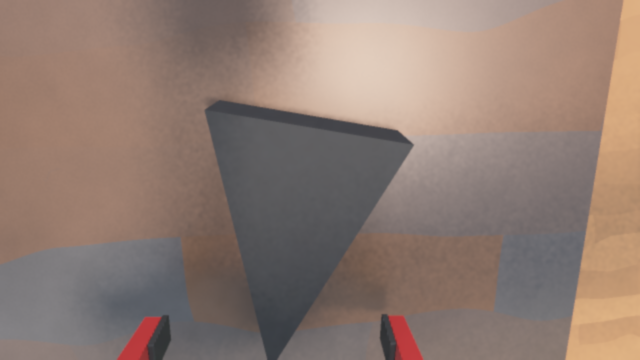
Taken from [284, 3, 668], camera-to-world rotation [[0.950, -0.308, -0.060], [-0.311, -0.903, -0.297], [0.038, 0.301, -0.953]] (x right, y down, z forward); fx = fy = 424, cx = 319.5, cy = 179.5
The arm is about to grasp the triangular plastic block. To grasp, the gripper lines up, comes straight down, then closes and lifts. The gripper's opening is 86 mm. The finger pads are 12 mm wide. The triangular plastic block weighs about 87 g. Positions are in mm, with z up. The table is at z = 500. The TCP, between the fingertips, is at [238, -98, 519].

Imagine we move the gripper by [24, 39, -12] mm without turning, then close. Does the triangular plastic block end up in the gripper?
Yes.

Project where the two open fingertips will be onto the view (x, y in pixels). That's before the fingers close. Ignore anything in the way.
[194, 213] and [406, 214]

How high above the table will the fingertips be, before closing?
7 mm

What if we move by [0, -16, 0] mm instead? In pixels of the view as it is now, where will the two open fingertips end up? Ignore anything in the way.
[186, 357] and [390, 355]

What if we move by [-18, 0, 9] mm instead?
[120, 355] and [341, 353]
